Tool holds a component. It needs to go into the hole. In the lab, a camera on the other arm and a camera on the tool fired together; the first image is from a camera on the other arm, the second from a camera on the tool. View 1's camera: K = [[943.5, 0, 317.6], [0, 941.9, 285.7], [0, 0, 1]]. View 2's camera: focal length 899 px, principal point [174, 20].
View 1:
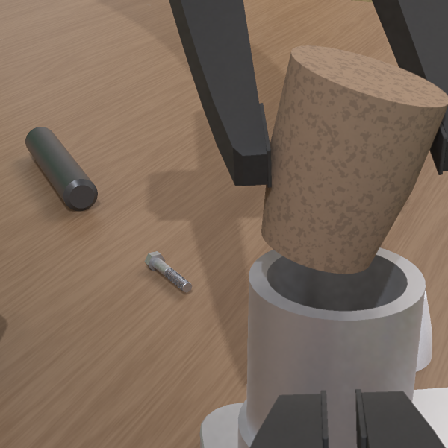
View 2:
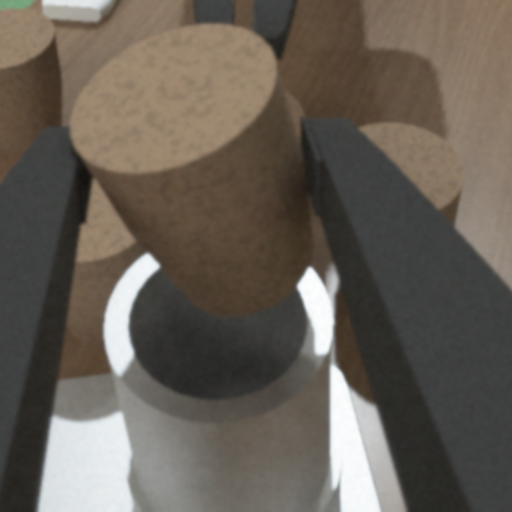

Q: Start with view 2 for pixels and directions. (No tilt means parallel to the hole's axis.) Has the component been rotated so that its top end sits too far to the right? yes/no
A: no

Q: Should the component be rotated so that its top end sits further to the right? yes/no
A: yes

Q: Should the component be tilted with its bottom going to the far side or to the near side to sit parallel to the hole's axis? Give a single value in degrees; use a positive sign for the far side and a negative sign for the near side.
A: +1

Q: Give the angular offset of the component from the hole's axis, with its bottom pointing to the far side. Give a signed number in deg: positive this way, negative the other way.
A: -1

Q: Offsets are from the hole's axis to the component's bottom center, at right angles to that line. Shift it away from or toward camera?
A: Toward

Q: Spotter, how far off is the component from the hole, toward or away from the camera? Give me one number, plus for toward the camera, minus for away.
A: -4 mm

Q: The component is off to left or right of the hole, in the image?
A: Right

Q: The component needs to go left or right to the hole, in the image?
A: Left
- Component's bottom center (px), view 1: [316, 245]
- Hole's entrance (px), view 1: [337, 277]
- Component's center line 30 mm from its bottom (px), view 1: [359, 112]
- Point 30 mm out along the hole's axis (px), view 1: [345, 148]
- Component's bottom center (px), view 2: [244, 255]
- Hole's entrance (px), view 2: [216, 317]
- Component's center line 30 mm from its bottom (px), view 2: [188, 129]
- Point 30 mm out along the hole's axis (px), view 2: [202, 194]
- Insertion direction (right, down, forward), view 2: [0.10, 0.82, 0.57]
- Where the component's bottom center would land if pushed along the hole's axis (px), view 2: [247, 293]
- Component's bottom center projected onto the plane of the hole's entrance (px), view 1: [314, 286]

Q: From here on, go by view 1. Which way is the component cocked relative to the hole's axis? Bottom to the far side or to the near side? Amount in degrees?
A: Near side, 1 deg

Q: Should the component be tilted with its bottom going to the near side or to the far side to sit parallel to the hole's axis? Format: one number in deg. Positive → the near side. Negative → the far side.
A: -1
